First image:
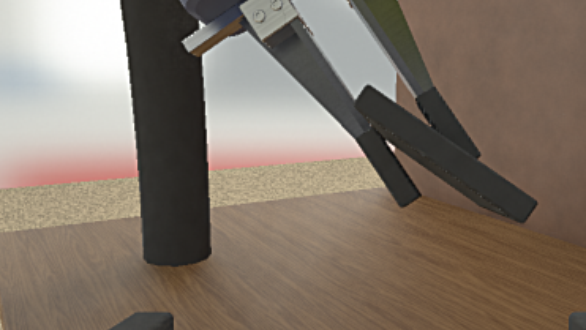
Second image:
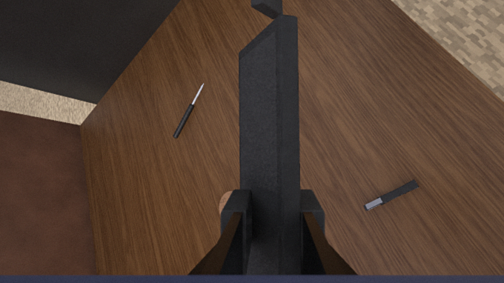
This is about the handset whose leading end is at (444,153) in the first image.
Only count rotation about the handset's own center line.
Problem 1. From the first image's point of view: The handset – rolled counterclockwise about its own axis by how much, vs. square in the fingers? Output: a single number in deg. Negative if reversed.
+21.0
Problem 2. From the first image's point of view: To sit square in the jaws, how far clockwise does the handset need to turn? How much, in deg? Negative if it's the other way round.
+21.0
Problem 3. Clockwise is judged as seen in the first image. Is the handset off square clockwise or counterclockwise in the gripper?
Counterclockwise
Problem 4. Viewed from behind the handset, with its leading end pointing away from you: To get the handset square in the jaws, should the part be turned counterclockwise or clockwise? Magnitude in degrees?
Counterclockwise, 21.0 deg
